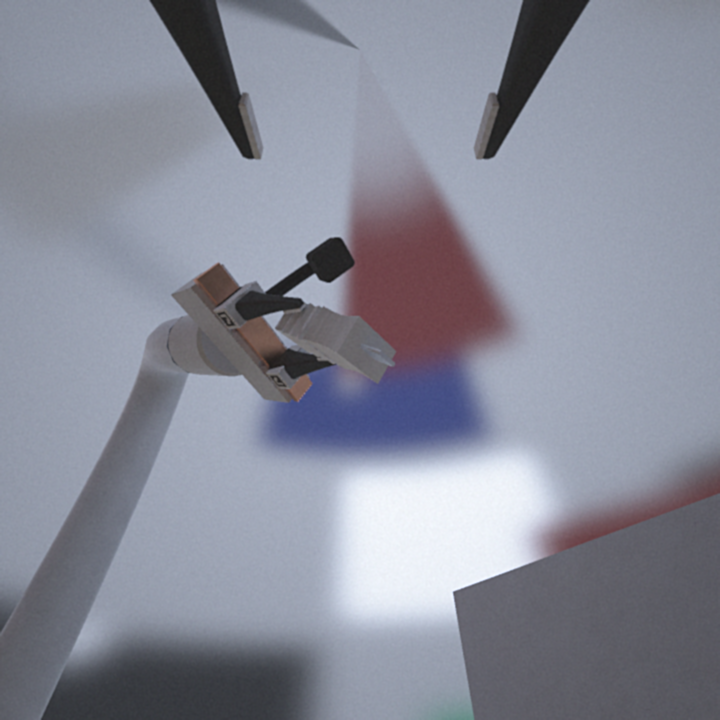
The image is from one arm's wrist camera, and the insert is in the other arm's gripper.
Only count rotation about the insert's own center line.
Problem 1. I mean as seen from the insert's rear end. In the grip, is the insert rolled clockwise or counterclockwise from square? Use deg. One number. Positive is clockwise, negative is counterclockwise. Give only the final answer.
19
